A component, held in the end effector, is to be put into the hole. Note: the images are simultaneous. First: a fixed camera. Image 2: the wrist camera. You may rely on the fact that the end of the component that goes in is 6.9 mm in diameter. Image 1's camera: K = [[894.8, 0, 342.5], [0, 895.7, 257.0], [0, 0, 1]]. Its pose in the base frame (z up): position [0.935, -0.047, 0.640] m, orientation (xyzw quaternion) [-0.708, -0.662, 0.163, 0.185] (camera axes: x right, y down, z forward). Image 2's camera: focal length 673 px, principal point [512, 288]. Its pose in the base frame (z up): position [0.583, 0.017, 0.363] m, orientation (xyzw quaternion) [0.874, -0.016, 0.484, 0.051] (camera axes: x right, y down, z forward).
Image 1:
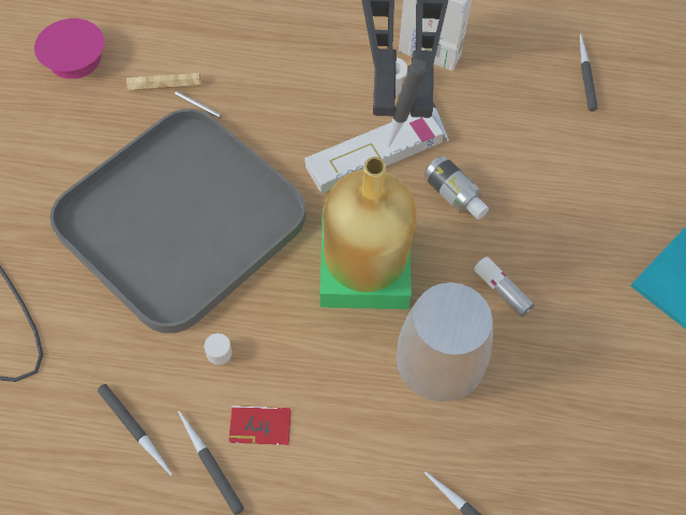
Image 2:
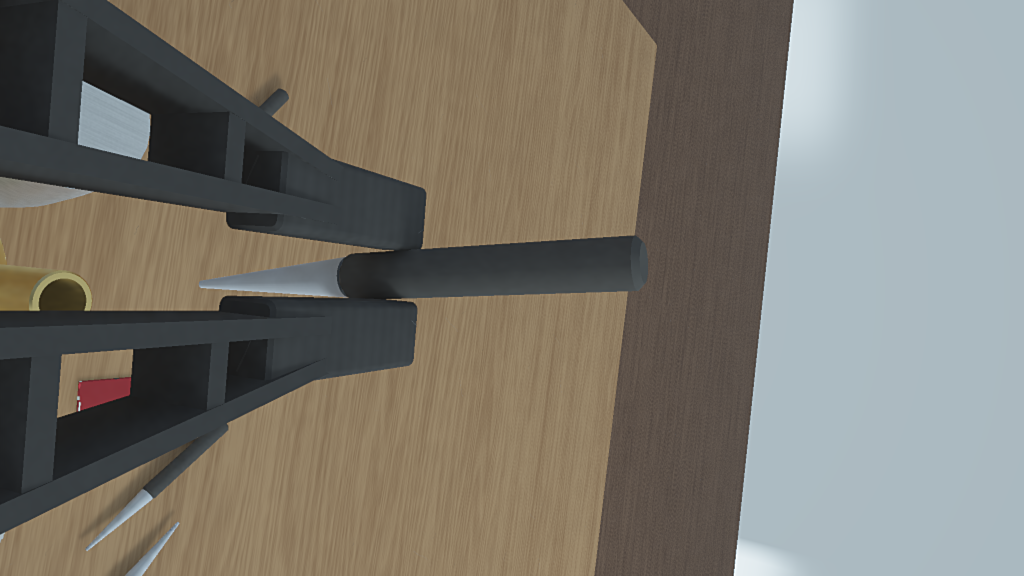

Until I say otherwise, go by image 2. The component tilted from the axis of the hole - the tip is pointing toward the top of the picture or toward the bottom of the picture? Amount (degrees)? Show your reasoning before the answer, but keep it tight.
Tip at [201, 284]
50 mm back along its center line: [441, 272]
If it were straight, that would be at [439, 307]
The difference has a component of 34.7 px toward the top of the picture
At about 6.39 px/mm, that's 34.7 / 6.39 = 5.4 mm
Its back end leans asin(5.4 / 50) = 6° that way, so its tip points toward the bottom of the picture
=> down, 6°

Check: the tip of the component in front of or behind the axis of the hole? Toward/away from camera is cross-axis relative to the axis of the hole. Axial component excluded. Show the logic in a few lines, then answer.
Image 2: tip at [201, 284], hole at [63, 302]
Image 1: tip at [388, 145], hole at [374, 166]
Let g be the gap along the axis, d the offset away from image 2's camera, and s the offset downward in image 2
s ≈ -6.3 mm
In image 2 it looks 20.5 mm out along the axis: 0.56 g + 0.83 d + 0.03 s = 20.5
In image 1 it looks 11.7 mm out along the axis: 0.42 g - 0.91 d + 0.02 s = 11.7
Solving: g = 33.4 mm, d = 2.4 mm
=> behind
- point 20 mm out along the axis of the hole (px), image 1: [376, 150]
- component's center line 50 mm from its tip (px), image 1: [406, 100]
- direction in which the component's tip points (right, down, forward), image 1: [-0.12, 0.32, 0.94]
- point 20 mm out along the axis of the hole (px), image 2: [134, 311]
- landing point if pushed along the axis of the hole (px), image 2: [80, 272]
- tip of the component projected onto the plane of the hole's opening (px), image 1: [385, 171]
